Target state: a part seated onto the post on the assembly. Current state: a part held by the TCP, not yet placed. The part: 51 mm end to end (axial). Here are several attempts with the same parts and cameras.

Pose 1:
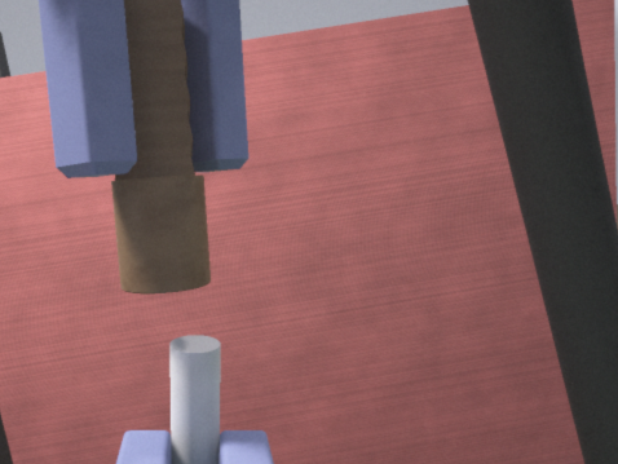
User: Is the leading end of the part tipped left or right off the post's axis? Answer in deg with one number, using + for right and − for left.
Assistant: 4
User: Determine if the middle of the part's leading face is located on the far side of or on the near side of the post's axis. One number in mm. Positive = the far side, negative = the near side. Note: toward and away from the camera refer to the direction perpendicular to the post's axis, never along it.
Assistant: 2.7
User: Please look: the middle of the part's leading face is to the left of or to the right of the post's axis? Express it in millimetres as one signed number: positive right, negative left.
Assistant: -5.4
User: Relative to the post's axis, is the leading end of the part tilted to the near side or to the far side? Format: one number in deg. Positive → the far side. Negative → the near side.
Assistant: -5
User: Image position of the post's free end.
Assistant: (195, 343)

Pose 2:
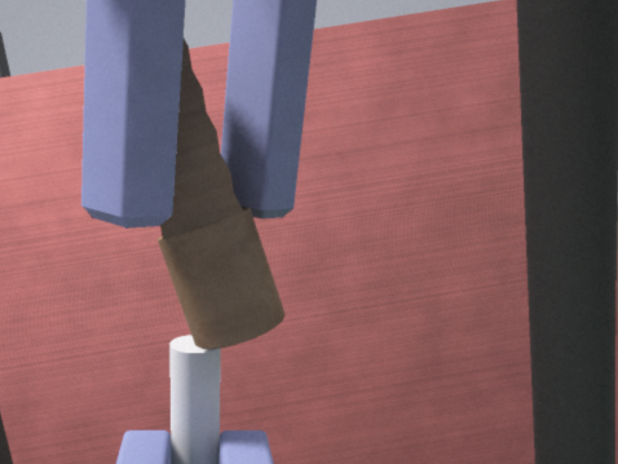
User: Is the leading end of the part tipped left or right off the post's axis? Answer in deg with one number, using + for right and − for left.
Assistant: 19
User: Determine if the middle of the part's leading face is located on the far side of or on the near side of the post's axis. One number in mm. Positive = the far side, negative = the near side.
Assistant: -4.8
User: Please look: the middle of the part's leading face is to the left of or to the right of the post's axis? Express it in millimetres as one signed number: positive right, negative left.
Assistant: 8.3
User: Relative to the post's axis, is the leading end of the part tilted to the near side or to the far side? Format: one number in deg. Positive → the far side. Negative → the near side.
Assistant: -4
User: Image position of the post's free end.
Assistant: (195, 343)

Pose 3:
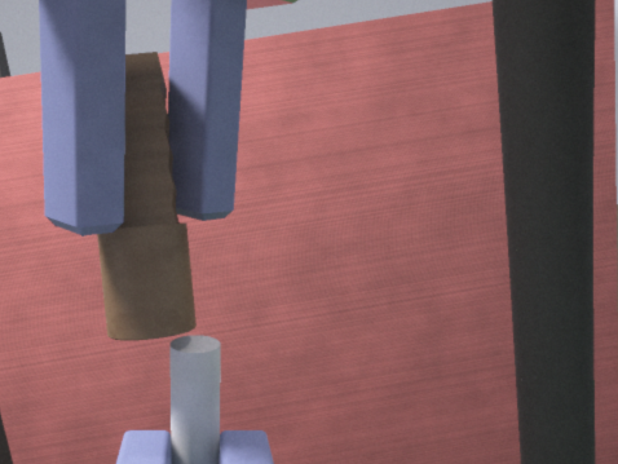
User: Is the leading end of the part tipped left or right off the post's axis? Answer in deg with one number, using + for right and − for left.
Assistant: 5
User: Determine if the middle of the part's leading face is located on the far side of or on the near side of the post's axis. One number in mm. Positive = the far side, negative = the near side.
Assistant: 2.7
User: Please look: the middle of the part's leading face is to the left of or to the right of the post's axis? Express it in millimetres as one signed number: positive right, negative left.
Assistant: -8.1
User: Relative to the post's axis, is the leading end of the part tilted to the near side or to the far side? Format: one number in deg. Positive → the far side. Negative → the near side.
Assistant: -10
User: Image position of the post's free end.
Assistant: (195, 343)

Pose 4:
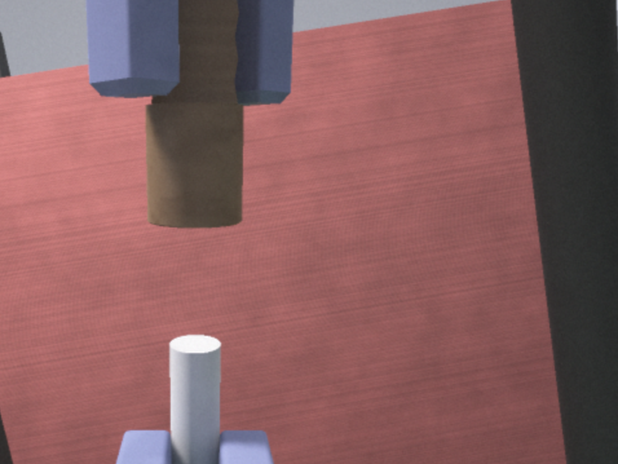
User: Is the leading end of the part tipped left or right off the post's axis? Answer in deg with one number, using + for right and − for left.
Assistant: 0
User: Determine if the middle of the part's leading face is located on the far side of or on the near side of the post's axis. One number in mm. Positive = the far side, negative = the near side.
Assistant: 0.0
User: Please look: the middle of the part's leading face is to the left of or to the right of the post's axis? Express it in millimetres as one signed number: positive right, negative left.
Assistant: 0.0
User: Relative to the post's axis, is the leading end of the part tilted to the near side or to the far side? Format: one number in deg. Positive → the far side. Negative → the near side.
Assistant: 0
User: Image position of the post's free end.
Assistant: (195, 343)

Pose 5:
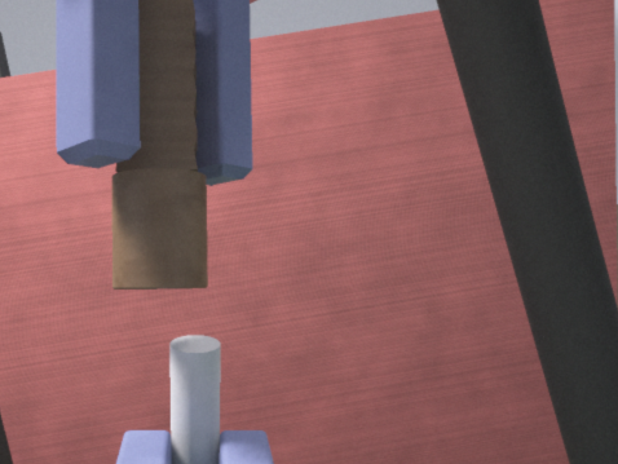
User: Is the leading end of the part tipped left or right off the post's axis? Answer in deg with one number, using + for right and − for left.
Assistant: 0
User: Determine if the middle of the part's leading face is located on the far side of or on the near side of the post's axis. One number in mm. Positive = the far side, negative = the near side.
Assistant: -2.5
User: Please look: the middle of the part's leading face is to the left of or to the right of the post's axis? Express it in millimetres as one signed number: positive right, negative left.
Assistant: -6.3
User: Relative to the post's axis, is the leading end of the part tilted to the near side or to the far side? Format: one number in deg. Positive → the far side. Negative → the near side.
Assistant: -14
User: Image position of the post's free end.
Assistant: (195, 343)

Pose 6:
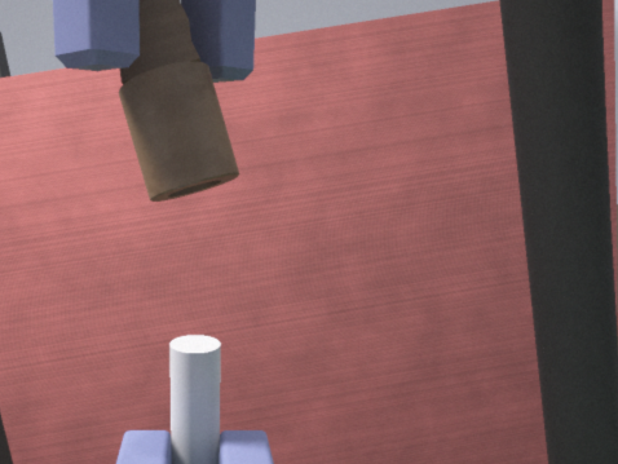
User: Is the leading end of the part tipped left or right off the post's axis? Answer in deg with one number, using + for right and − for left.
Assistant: 16
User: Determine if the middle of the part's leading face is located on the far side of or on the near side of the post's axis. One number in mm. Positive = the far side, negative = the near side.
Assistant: 2.2
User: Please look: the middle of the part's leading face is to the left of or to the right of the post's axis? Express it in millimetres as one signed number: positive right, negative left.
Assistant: 0.1
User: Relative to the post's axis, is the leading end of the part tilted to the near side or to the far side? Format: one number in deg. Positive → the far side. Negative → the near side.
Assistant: -11
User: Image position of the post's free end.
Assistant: (195, 343)

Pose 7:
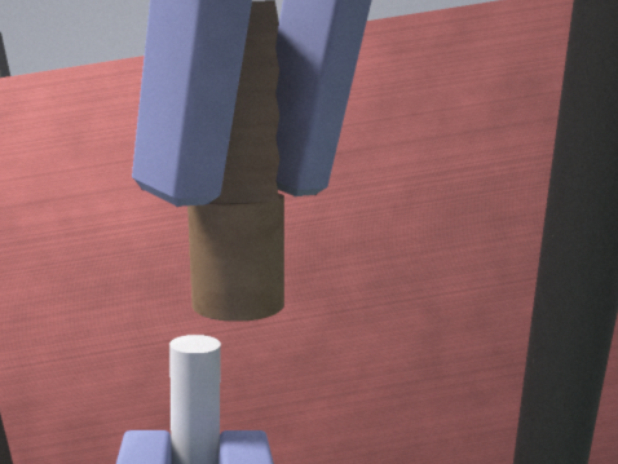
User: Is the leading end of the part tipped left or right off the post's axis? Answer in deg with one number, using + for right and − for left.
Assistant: 2
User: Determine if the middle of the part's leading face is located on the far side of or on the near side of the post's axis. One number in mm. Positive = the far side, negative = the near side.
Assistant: -0.7
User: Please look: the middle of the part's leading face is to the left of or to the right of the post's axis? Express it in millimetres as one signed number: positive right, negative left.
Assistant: 8.0
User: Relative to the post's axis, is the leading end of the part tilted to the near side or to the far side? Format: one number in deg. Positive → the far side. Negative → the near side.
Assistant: 2
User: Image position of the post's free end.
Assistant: (195, 343)

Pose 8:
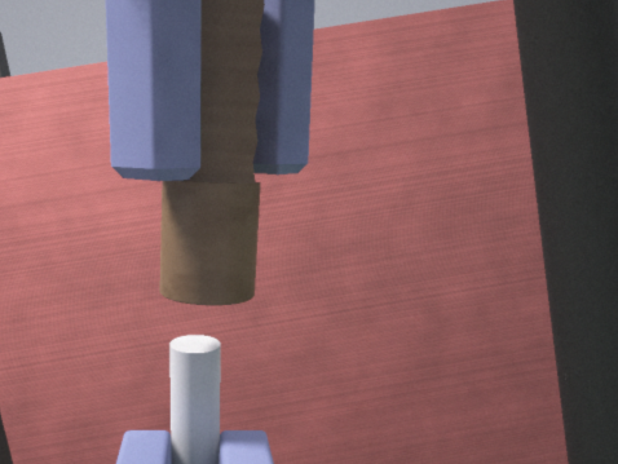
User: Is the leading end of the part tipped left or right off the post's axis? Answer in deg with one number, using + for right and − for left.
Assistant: -2
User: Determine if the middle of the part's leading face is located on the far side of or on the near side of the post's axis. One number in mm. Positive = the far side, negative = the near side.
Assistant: -3.1
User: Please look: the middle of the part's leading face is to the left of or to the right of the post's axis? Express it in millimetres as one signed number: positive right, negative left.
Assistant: 2.2
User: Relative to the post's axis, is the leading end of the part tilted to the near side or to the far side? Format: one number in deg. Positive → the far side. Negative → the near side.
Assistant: -2
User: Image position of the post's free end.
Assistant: (195, 343)
